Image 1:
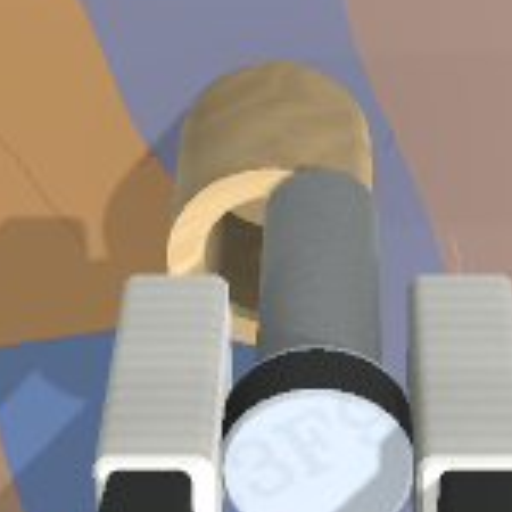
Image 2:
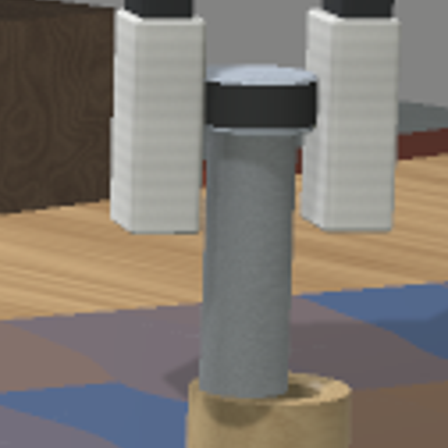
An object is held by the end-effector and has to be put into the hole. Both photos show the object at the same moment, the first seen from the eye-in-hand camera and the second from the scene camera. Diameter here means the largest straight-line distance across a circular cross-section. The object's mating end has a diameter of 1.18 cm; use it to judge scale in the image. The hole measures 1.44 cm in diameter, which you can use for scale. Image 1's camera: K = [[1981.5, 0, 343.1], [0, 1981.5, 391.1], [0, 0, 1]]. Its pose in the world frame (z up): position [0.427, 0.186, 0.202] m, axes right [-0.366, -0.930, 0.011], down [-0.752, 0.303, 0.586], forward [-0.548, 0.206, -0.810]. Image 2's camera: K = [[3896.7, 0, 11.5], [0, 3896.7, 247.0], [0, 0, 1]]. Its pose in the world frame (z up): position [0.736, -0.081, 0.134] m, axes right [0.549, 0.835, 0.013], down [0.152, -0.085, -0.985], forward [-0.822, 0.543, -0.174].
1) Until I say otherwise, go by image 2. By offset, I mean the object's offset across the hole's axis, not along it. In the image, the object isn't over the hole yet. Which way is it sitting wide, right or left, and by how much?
Left, 3 mm
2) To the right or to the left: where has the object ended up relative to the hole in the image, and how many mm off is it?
To the left, 3 mm
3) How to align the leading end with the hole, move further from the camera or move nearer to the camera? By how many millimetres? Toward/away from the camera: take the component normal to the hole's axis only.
7 mm further
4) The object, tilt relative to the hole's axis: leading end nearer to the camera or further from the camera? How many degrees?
0 degrees
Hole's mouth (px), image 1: (271, 260)
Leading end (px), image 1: (321, 218)
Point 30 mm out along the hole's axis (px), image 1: (265, 432)
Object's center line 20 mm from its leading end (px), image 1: (319, 326)
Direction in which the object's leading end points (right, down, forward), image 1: [0.00, -0.59, 0.81]
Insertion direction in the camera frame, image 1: [-0.01, -0.59, 0.81]
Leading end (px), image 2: (243, 388)
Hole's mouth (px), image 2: (269, 387)
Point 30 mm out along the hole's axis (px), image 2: (274, 167)
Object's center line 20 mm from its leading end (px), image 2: (248, 240)
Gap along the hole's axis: 1 mm
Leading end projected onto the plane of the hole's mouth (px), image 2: (243, 398)
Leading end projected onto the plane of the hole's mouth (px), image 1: (321, 211)
